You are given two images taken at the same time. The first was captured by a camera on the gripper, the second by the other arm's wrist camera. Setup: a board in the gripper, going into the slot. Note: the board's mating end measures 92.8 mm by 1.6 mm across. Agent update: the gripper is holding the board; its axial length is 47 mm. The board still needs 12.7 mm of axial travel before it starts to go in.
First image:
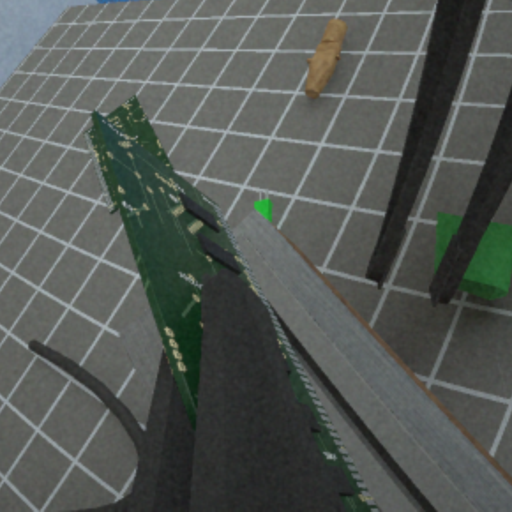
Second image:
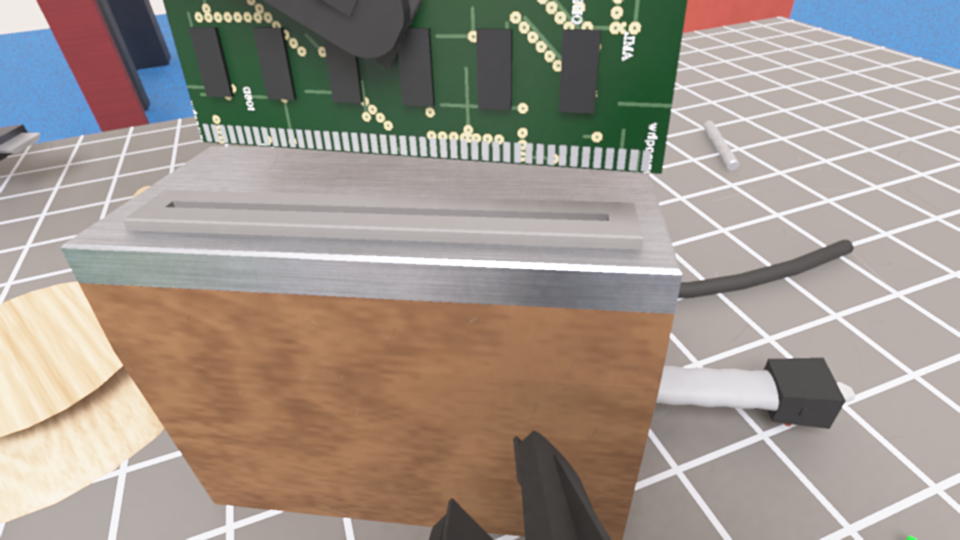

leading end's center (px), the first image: [284, 339]
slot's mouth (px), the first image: [323, 382]
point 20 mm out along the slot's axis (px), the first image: [282, 360]
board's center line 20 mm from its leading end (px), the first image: [232, 312]
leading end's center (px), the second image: [408, 155]
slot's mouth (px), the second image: [376, 210]
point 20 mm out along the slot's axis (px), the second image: [362, 115]
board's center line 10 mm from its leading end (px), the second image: [403, 102]
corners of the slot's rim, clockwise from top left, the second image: [168, 207], [176, 201], [602, 213], [603, 220]
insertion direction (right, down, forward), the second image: [0.03, 0.84, 0.54]
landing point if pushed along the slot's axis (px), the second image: [414, 214]
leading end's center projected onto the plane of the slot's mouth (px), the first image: [309, 355]
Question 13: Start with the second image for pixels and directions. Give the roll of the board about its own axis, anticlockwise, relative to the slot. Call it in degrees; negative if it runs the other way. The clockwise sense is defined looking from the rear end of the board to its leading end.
-8
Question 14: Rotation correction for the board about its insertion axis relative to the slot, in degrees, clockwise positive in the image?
-8
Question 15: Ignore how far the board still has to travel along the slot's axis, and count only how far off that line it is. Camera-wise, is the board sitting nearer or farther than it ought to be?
nearer
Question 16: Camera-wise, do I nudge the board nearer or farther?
farther
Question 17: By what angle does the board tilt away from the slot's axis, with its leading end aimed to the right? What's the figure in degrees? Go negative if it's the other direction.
-1
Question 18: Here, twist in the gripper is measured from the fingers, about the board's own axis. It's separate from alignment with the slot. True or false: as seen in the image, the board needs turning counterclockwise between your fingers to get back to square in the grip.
True
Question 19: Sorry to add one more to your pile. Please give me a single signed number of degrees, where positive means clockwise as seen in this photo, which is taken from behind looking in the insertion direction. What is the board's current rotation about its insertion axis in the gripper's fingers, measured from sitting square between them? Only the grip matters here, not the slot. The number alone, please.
5
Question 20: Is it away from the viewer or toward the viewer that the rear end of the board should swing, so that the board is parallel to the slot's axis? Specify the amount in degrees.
3 deg toward
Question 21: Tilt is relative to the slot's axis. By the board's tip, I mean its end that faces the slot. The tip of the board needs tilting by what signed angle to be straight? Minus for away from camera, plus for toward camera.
-3°
